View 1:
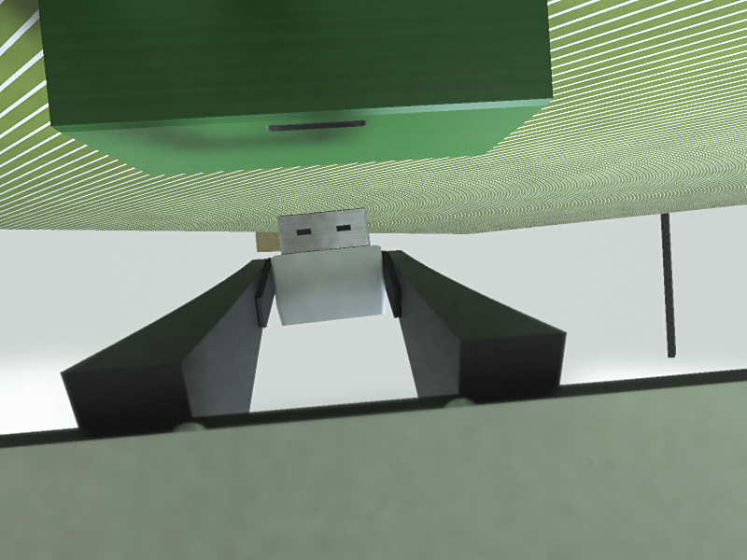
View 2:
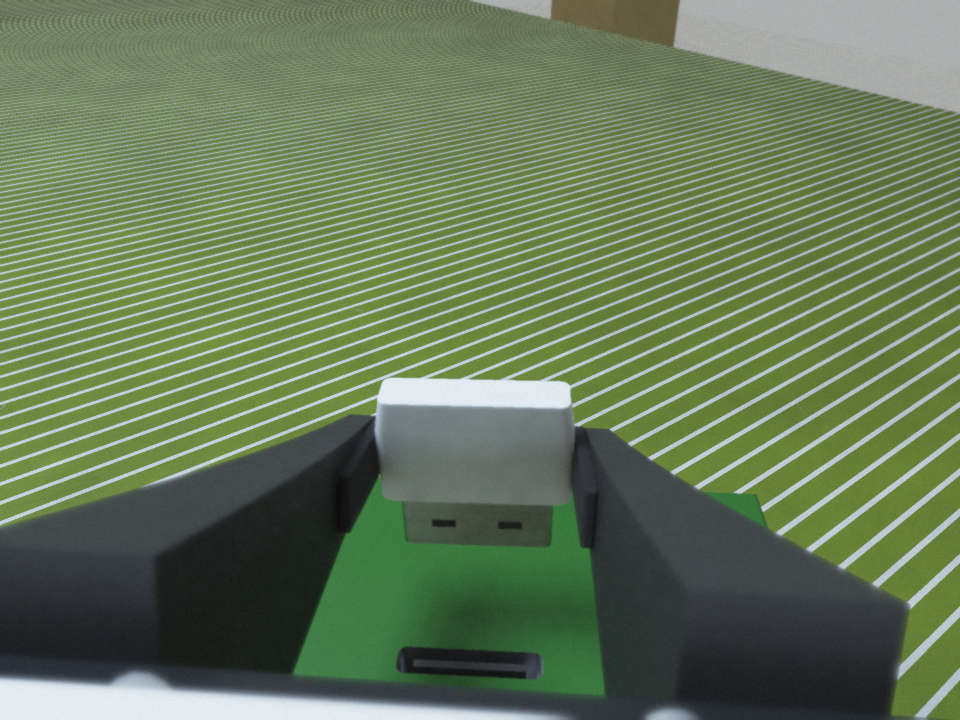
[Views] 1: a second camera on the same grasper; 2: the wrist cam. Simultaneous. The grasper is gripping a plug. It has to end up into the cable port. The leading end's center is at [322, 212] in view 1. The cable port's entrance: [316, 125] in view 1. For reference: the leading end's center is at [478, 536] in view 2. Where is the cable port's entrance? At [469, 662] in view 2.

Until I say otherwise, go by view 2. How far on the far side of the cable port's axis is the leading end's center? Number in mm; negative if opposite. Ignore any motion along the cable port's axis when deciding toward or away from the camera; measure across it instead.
9.8
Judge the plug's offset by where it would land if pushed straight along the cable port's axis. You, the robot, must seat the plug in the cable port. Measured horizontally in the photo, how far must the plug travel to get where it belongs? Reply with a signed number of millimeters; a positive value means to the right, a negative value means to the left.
-1.3 mm
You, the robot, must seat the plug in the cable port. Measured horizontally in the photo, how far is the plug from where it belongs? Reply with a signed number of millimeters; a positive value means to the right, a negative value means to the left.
+1.3 mm
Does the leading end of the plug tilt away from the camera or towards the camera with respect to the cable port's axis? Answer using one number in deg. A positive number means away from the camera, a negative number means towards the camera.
1
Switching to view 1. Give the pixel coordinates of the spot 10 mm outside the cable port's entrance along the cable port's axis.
[319, 162]
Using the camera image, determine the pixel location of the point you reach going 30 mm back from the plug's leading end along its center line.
[333, 313]
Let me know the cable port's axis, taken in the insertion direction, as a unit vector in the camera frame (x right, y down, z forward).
[-0.08, -1.00, -0.04]
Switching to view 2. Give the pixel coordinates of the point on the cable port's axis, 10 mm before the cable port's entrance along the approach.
[470, 626]
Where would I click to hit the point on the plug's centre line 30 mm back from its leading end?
[474, 400]
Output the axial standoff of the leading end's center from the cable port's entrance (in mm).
22.4 mm
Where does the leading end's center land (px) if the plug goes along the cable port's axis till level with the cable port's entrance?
[477, 619]
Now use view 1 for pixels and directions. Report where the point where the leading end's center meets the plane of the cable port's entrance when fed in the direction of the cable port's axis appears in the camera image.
[315, 135]
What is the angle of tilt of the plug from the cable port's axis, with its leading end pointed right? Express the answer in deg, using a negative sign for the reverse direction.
-2
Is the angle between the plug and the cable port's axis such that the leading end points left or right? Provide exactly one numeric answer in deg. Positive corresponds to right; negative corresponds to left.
-2
